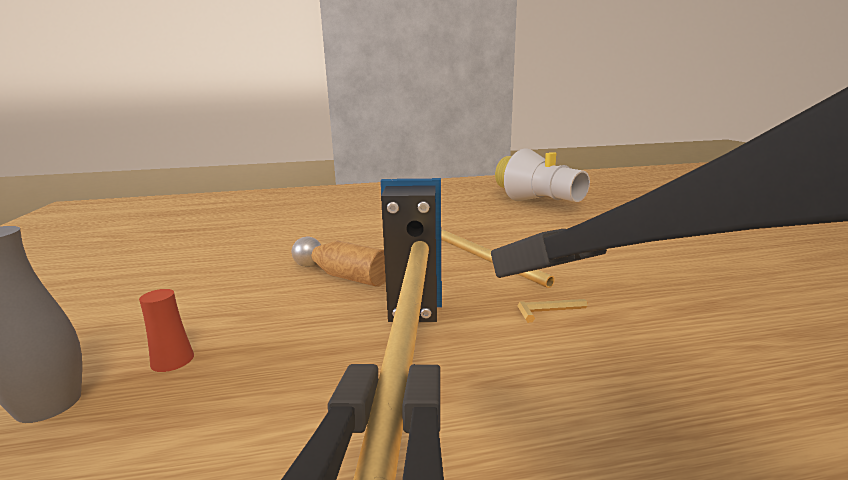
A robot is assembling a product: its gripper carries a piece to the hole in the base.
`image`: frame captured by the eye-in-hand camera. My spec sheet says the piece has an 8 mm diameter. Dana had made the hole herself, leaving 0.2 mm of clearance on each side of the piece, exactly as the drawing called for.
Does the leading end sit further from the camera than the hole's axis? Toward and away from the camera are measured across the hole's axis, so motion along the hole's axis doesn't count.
yes
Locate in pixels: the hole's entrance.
(415, 228)
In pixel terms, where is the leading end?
(420, 249)
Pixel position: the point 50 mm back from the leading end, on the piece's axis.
(410, 298)
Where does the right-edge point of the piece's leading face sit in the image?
(428, 250)
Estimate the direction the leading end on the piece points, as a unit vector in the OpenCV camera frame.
[0.06, -0.33, 0.94]
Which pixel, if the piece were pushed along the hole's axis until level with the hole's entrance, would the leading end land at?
(421, 240)
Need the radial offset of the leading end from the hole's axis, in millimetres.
6.6 mm
